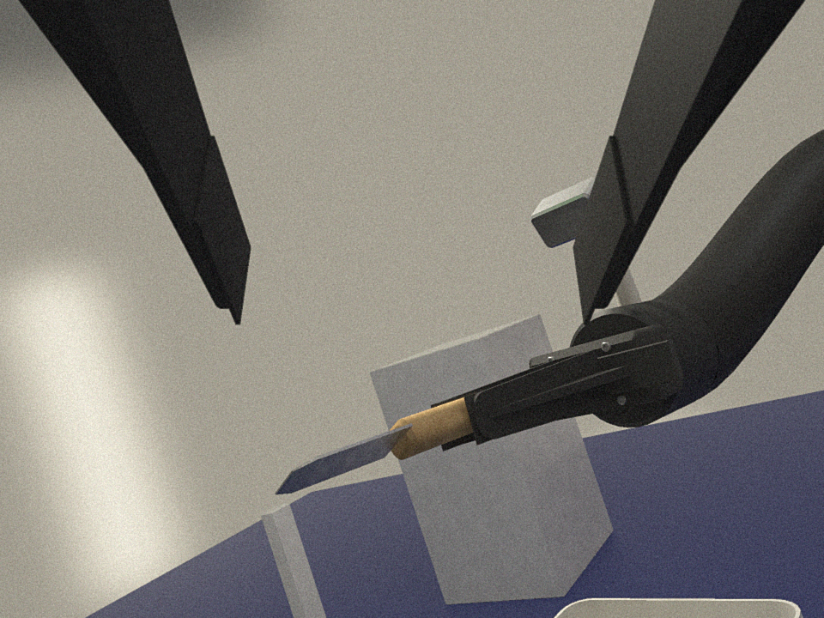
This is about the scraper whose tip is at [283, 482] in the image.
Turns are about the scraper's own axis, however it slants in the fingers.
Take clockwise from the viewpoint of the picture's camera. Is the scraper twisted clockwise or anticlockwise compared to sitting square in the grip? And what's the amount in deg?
25 deg anticlockwise
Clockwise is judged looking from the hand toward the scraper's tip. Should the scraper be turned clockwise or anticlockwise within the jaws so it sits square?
Anticlockwise
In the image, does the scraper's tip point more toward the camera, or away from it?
Toward
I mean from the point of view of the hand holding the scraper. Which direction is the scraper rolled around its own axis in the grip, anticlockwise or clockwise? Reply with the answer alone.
Clockwise
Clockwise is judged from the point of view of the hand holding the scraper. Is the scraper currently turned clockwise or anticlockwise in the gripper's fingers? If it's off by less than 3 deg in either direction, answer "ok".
Clockwise
